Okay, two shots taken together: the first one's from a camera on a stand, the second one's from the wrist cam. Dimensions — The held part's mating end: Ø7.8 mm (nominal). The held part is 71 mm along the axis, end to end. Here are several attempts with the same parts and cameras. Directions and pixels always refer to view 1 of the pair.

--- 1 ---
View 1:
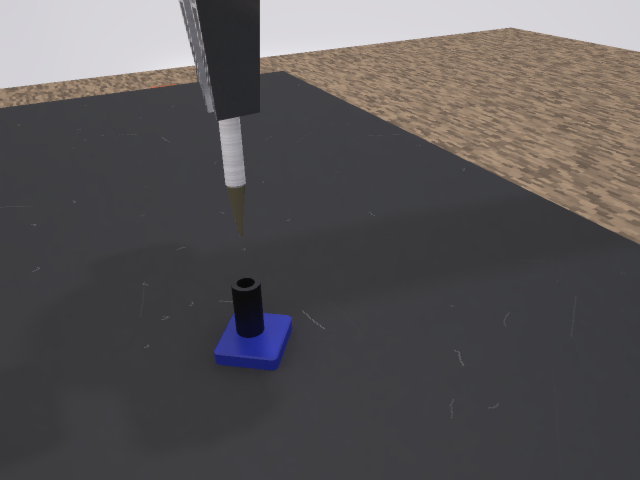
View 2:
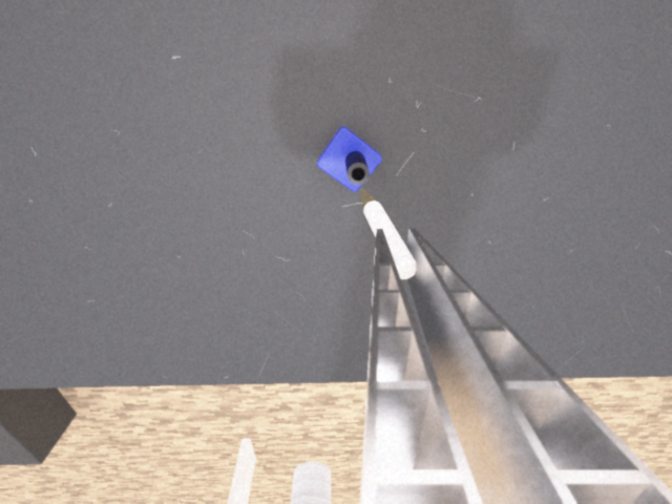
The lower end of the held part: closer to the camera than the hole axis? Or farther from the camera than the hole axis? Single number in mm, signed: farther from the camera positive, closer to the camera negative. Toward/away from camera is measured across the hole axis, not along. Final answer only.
0.0
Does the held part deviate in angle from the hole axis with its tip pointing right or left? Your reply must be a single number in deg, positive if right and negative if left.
0
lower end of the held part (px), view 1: (240, 235)
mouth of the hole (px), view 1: (245, 282)
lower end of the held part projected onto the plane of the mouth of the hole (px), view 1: (245, 282)

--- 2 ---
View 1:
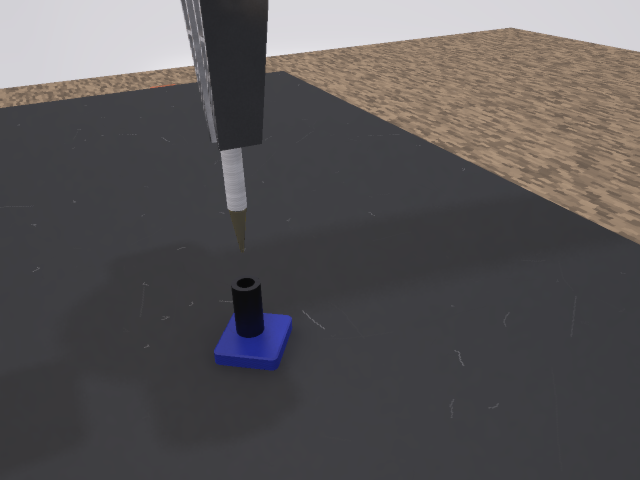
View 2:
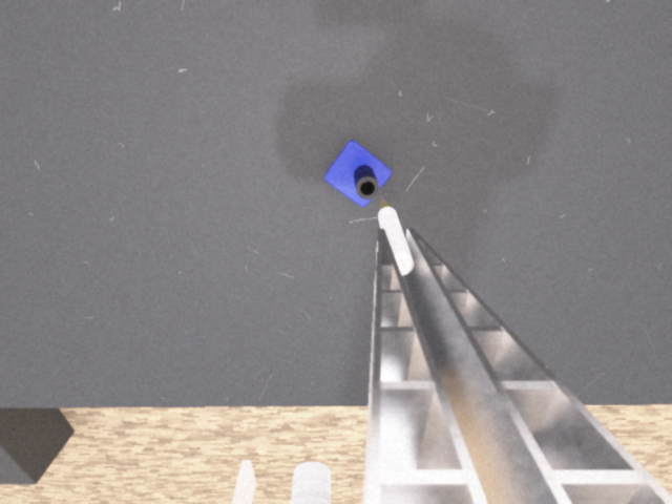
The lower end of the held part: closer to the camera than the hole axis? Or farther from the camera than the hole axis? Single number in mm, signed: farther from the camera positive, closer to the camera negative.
7.5
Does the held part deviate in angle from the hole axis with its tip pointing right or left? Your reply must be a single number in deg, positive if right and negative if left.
1
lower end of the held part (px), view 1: (242, 251)
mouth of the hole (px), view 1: (245, 282)
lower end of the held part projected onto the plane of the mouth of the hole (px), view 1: (244, 274)

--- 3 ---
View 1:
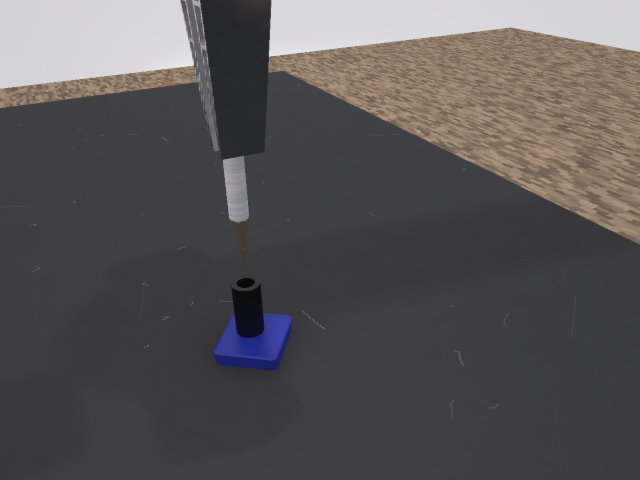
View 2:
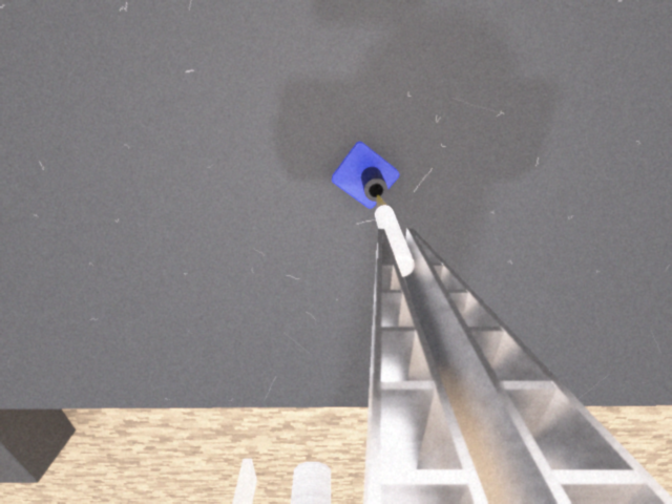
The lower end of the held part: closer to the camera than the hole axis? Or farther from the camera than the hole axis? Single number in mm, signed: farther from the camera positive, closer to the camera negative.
0.0
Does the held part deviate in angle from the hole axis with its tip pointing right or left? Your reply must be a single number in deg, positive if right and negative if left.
0
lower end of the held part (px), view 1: (243, 263)
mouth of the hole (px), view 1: (245, 282)
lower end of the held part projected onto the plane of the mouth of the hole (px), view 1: (245, 282)

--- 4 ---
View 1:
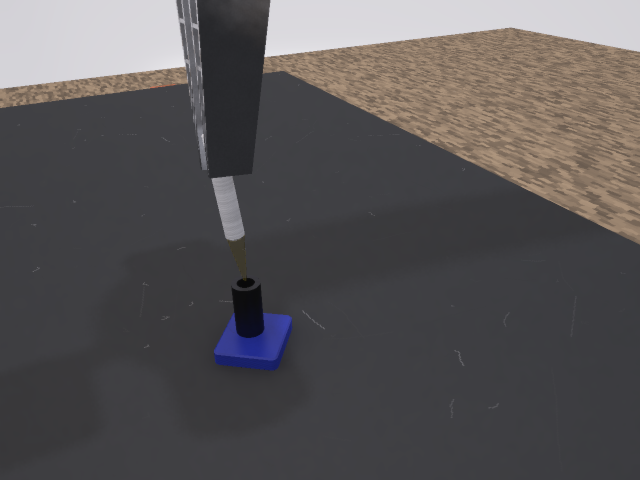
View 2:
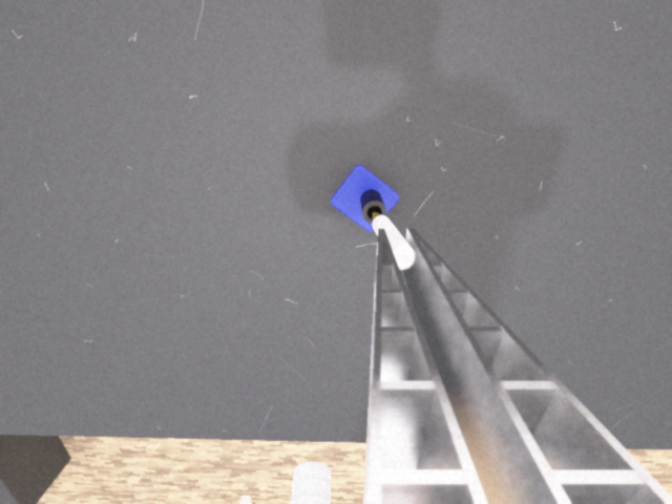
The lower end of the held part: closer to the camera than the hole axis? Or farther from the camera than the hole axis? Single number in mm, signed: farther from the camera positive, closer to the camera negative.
-0.2
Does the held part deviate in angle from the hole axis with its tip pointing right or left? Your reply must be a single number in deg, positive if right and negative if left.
6
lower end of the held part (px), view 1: (245, 280)
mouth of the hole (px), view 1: (245, 282)
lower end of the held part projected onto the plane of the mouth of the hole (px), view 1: (245, 283)

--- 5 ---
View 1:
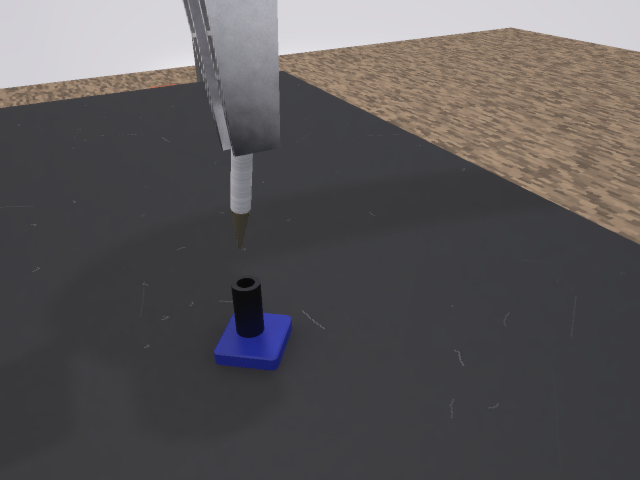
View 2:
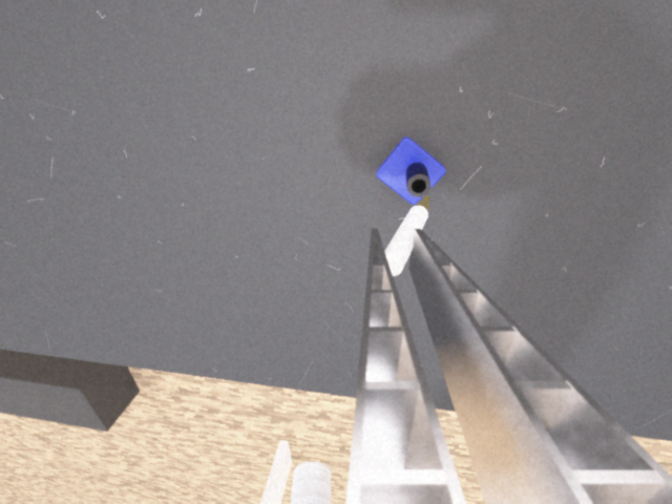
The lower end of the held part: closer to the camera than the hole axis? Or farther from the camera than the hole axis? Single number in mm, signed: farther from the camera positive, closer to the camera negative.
3.6
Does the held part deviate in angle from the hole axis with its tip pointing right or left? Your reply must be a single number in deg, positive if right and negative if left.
-5
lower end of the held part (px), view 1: (239, 247)
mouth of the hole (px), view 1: (245, 282)
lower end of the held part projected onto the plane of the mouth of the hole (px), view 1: (243, 278)

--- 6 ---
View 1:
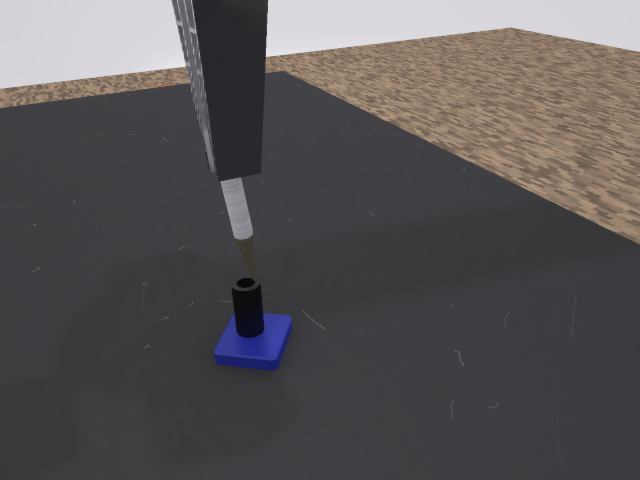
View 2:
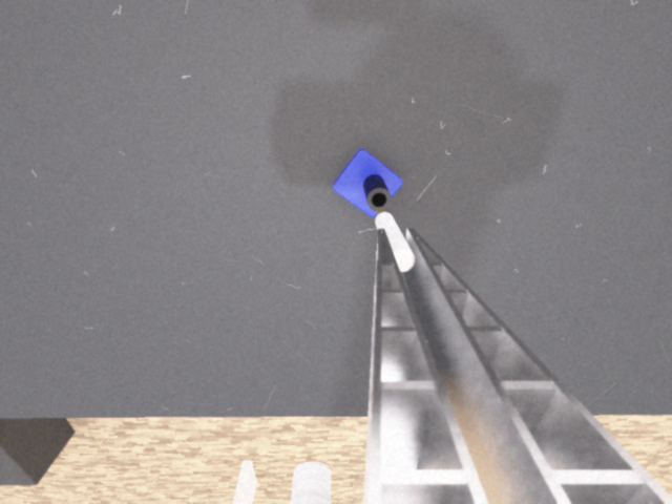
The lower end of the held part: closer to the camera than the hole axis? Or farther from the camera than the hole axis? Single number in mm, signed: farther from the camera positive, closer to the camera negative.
0.9
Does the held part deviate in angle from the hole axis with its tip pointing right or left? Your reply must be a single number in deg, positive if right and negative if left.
7
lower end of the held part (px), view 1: (253, 277)
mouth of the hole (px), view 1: (245, 282)
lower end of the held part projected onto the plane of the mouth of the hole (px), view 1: (254, 280)
